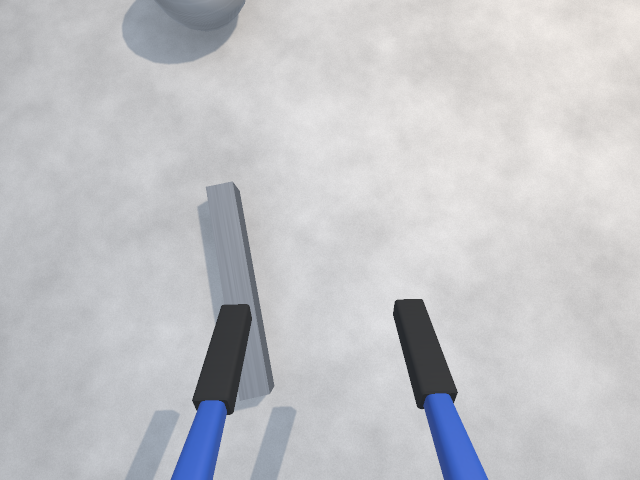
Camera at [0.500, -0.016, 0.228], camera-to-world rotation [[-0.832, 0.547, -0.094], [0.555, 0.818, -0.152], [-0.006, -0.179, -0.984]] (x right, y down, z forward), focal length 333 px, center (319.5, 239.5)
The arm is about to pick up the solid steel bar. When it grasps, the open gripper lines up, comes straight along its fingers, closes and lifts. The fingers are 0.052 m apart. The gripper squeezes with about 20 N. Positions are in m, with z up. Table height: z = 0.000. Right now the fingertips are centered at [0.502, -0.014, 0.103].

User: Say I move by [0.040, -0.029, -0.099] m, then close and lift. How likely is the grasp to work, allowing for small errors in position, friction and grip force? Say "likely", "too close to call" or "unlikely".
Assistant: likely

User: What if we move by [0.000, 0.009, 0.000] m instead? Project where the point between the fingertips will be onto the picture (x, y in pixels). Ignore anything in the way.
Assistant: [335, 330]

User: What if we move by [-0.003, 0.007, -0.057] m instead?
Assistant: [334, 314]

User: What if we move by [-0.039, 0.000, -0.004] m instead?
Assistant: [406, 251]

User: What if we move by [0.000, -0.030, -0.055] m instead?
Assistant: [291, 259]

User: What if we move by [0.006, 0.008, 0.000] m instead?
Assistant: [320, 337]

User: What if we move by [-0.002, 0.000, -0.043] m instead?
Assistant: [325, 305]

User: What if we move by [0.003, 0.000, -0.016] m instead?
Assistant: [315, 313]

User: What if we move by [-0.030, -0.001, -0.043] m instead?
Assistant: [371, 271]
